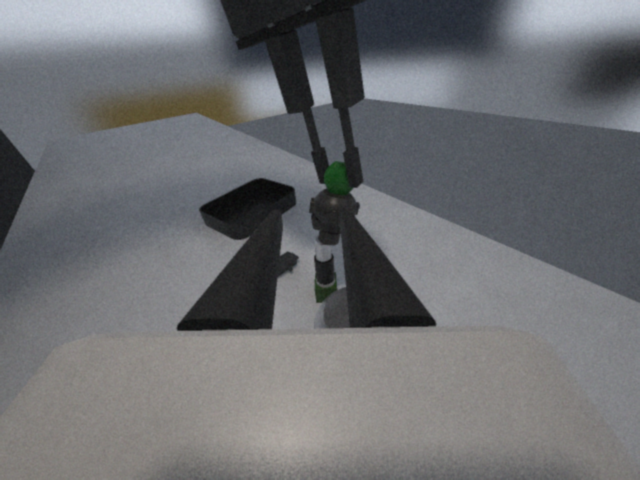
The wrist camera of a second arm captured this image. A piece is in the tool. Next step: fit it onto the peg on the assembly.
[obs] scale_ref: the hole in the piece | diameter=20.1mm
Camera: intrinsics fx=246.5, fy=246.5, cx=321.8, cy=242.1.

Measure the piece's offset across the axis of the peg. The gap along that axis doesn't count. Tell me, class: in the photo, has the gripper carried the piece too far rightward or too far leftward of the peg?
It has carried it too far rightward.
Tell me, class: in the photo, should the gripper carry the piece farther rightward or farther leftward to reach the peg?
It should carry it farther leftward.
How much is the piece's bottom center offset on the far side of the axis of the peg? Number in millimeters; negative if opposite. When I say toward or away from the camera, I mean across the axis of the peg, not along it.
-8.2
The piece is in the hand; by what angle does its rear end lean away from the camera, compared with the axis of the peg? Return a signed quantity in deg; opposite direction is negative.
8
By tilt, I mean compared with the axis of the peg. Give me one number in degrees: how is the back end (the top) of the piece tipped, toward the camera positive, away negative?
-8°
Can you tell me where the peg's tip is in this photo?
[322, 238]
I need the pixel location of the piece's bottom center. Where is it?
[328, 240]
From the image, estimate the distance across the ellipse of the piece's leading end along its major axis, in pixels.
21
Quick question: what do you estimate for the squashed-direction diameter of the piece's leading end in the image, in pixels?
10
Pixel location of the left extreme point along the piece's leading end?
[318, 238]
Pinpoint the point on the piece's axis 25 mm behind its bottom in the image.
[332, 219]
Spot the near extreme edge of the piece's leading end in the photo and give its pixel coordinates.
[329, 245]
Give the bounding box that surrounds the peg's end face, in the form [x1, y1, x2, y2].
[315, 234, 329, 243]
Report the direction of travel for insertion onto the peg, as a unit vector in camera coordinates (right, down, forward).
[0.06, 0.78, 0.63]
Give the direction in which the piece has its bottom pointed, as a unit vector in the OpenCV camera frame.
[-0.15, 0.86, 0.49]
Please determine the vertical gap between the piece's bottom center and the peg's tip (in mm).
3.9
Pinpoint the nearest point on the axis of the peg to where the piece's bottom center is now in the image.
[322, 236]
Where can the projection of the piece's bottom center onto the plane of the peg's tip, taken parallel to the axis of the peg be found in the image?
[328, 243]
